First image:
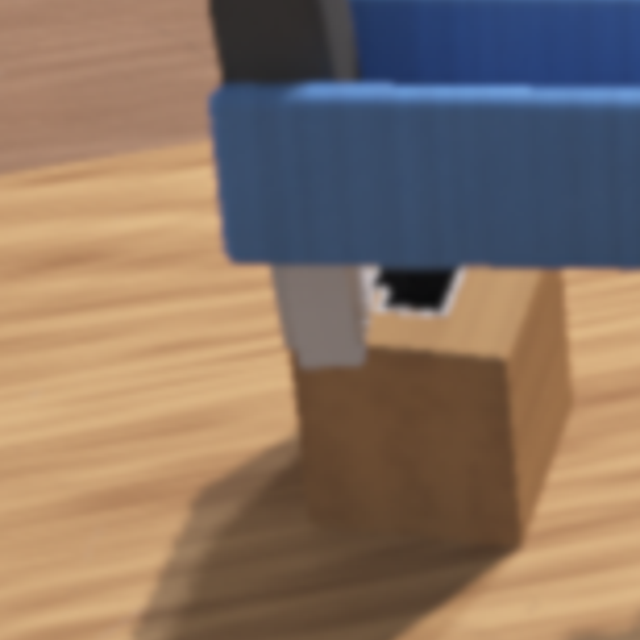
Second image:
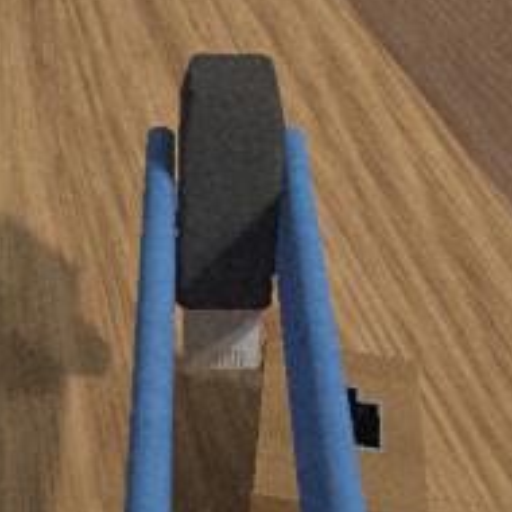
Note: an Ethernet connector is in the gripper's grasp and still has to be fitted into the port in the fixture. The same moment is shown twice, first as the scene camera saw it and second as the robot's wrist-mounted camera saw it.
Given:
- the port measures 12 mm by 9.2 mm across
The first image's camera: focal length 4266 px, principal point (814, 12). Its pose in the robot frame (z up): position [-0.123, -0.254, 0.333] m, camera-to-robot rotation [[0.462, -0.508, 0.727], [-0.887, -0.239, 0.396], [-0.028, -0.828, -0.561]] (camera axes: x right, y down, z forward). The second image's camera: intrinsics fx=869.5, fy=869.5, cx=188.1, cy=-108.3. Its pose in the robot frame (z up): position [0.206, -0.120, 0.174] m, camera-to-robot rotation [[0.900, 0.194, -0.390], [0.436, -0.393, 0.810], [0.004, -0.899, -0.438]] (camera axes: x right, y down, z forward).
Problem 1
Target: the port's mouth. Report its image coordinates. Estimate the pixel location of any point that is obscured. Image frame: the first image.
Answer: (425, 278)
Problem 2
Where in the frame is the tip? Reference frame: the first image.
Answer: (338, 335)
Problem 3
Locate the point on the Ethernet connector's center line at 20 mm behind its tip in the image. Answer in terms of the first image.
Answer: (311, 183)
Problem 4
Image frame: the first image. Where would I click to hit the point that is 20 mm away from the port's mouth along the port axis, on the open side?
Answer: (411, 133)
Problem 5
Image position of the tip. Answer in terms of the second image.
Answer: (218, 350)
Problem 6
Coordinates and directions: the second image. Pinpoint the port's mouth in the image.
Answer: (340, 420)
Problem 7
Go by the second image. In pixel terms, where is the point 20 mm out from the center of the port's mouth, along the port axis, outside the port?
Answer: (351, 333)
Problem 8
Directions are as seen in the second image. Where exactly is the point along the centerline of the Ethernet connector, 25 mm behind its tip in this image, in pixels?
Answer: (224, 228)
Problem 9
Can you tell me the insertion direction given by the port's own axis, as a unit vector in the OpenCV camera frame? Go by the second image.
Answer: [0.00, 0.90, 0.44]
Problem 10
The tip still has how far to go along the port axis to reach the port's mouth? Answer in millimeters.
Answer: 6.9 mm
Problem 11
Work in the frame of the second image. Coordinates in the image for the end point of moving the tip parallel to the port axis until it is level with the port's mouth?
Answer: (217, 378)
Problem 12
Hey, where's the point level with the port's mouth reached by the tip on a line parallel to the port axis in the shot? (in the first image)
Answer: (344, 384)
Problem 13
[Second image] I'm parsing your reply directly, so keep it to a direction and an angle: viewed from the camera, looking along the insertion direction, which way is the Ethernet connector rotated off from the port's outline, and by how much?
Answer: counterclockwise 9°
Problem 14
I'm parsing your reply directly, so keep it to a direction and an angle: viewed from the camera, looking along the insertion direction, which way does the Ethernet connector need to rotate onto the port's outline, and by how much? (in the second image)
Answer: clockwise 9°
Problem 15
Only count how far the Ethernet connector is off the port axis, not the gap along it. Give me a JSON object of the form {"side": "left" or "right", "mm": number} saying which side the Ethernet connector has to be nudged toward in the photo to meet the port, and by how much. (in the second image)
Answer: {"side": "right", "mm": 19.7}
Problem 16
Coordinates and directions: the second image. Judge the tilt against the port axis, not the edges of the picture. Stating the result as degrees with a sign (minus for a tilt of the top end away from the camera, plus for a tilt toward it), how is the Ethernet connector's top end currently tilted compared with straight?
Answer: -3°
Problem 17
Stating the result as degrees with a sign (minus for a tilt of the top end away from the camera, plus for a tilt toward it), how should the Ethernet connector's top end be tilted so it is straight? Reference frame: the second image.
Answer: +3°
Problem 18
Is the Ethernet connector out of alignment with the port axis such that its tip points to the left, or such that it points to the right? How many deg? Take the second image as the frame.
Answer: 1° left
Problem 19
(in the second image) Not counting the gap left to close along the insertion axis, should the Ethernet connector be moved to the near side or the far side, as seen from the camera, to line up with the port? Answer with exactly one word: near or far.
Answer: near
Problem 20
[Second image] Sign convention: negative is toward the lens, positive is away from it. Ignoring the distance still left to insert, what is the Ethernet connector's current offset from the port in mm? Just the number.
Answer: 3.7
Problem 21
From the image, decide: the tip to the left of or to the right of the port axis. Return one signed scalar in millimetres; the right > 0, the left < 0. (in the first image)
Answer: -10.1
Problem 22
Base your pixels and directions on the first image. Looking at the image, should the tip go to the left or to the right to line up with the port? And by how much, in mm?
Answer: 10.1 mm right
